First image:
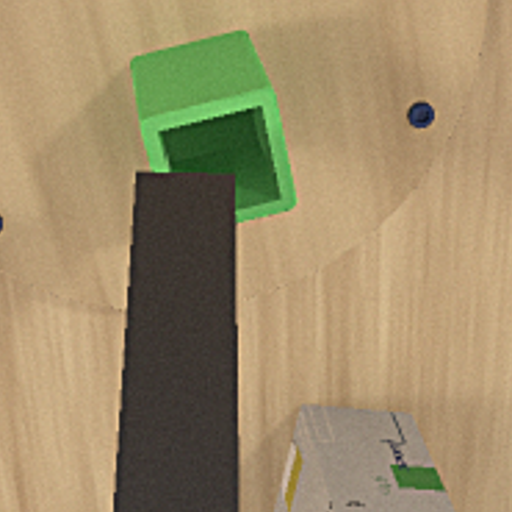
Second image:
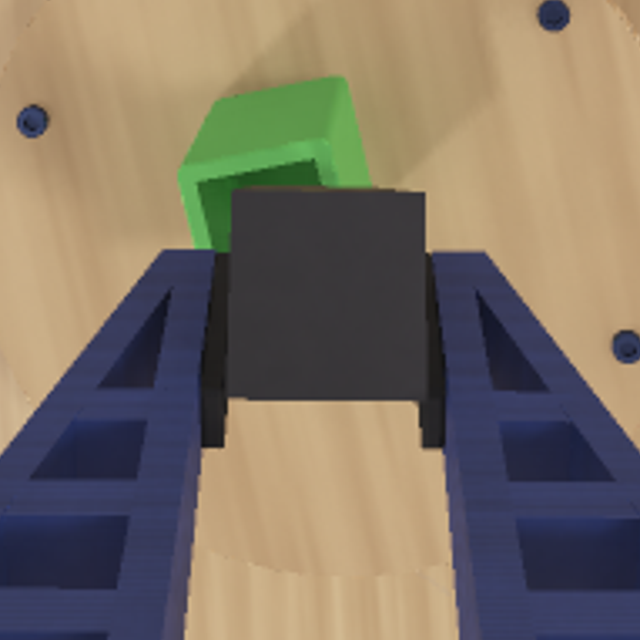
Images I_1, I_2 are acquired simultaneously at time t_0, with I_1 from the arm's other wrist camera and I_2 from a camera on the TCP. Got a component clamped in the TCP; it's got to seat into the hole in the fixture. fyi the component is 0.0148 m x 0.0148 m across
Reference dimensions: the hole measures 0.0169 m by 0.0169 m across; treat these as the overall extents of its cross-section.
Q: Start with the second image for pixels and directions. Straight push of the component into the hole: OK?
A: Not yet. Tilt the component's rear end 21.2° away from the viewer, pivoting on its tip. Twist it 13.2° anticlockwise, as seen from its rear end. Move the component 0.0060 m to the left and 0.0038 m away from the viewer. Then guide it straight in.
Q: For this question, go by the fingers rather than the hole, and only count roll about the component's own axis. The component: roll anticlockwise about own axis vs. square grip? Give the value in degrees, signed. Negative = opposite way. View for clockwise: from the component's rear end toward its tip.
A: -0.5
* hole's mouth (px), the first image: (220, 166)
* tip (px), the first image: (184, 207)
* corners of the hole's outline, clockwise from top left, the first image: (157, 131), (261, 105), (281, 199), (181, 224)
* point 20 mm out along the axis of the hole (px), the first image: (237, 222)
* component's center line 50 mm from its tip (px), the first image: (176, 497)
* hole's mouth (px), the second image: (269, 229)
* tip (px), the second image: (311, 245)
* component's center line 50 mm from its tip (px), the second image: (318, 266)
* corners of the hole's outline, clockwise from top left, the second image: (195, 181), (315, 158), (342, 276), (224, 298)
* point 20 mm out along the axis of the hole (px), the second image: (249, 291)
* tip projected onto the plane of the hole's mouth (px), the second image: (318, 215)
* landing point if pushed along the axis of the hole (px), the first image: (178, 179)
